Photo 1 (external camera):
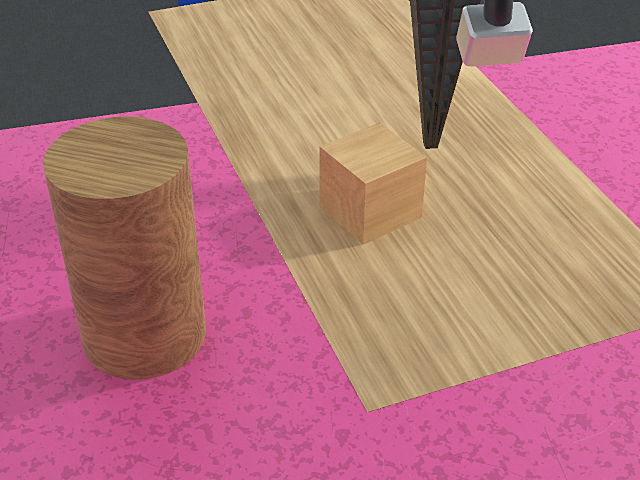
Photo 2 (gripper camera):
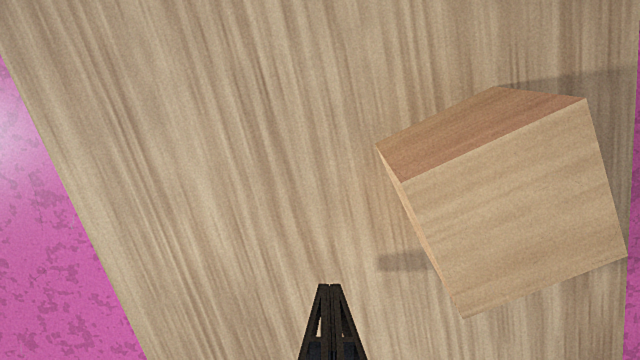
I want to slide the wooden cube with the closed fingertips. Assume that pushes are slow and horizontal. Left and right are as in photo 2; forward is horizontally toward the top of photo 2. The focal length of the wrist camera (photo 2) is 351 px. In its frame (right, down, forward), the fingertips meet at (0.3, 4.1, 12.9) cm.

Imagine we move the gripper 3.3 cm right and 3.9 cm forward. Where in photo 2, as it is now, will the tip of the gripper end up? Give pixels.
(430, 191)

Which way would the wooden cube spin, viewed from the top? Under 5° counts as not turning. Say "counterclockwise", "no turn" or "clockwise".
clockwise

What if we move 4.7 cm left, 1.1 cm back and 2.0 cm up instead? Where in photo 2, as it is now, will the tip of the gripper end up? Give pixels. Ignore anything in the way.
(183, 357)

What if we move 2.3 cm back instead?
(328, 343)

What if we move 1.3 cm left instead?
(292, 292)

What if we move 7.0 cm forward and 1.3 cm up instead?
(332, 101)
